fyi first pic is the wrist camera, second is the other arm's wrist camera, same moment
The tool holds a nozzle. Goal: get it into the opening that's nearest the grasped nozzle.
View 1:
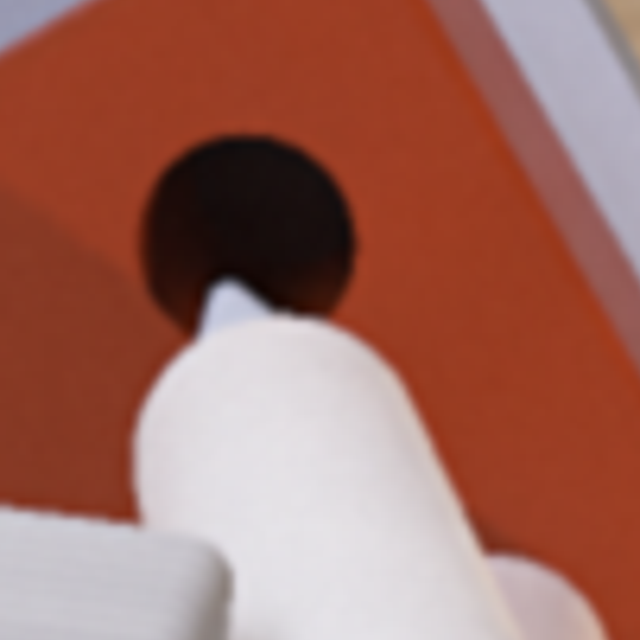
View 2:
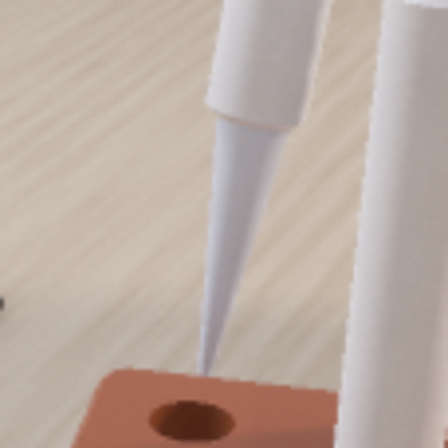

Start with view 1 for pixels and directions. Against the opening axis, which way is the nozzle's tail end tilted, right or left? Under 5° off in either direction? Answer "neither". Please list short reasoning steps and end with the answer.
Tip at (228, 302)
50 mm back along its center line: (299, 525)
If it were straight, that would be at (136, 476)
The difference has a component of 161.0 px right
At about 22.86 px/mm, that's 161.0 / 22.86 = 7.0 mm
Its tail end leans asin(7.0 / 50) = 8° that way, so its tip points left
Final answer: right
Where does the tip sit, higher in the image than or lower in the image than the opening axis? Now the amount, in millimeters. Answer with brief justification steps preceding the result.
Tip at (228, 302), opening at (246, 244)
Gap along the axis ≈ 8.6 mm
Pushed straight in, it lands at (240, 279)
Its miss has a component of 35.6 px down in the image
Scale that way ≈ 17.57 px/mm
Offset = 35.6 / 17.57 = 2.0 mm
Final answer: 2.0 mm lower
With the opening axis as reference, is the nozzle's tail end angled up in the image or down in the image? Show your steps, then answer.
Tip at (228, 302)
50 mm back along its center line: (299, 525)
If it were straight, that would be at (136, 476)
The difference has a component of 51.5 px down in the image
At about 22.67 px/mm, that's 51.5 / 22.67 = 2.3 mm
Its tail end leans asin(2.3 / 50) = 3° that way, so its tip points up in the image
Final answer: down
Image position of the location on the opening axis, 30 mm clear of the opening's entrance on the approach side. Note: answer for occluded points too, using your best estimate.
(201, 326)
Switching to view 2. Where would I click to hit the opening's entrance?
(191, 421)
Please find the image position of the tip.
(204, 373)
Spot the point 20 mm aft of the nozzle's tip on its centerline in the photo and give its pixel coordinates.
(231, 238)
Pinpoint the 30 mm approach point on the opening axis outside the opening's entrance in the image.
(204, 225)
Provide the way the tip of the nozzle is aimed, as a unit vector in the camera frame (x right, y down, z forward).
[-0.16, 0.87, 0.47]
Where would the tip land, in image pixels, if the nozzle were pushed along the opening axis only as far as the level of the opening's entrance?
(201, 427)
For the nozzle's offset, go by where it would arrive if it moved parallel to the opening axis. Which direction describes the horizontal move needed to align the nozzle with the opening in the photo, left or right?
Left
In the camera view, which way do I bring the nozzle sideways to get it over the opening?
To the left
